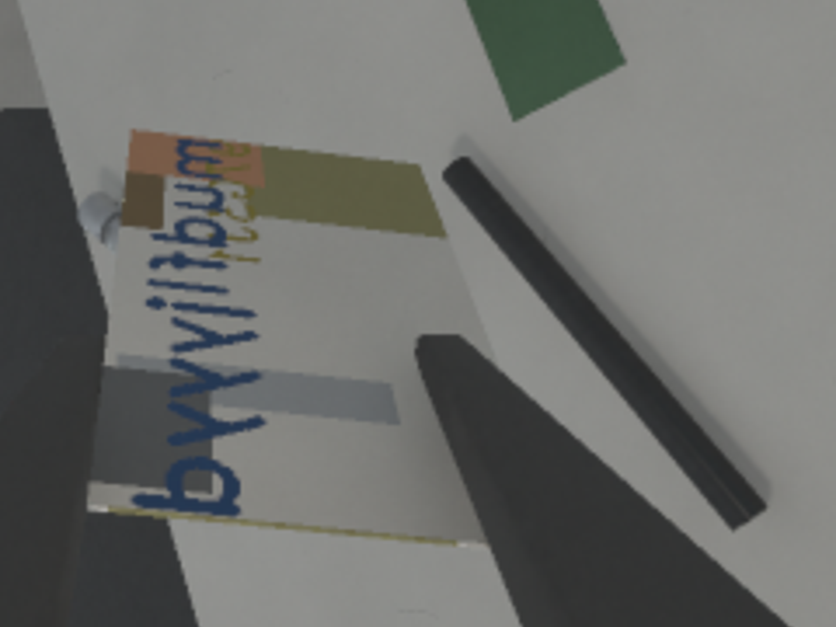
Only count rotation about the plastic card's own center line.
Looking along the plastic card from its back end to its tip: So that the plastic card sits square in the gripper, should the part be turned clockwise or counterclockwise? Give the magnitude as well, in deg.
Counterclockwise, 8°
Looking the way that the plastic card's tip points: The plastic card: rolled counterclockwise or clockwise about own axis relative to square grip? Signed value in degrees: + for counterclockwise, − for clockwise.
-8
